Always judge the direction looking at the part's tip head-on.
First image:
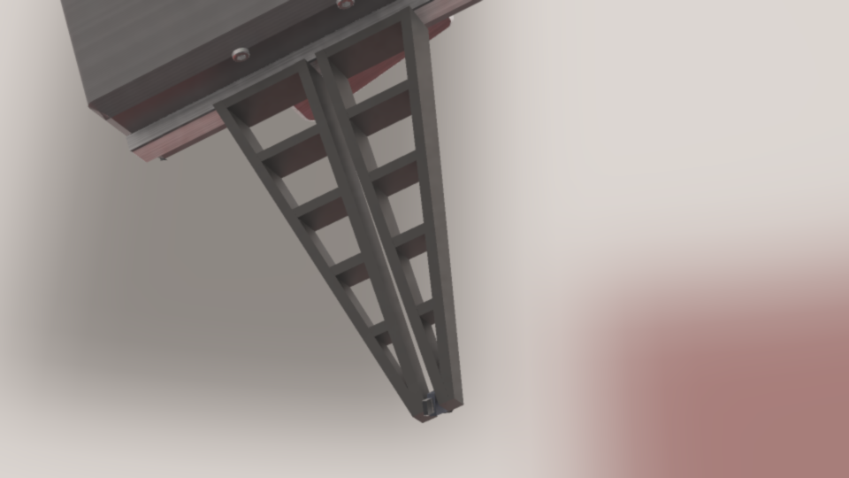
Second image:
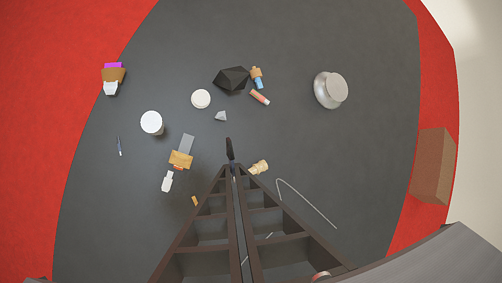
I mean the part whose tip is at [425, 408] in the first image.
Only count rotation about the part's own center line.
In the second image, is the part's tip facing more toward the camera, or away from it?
away
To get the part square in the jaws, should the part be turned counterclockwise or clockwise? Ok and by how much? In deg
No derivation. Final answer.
17.2° counterclockwise
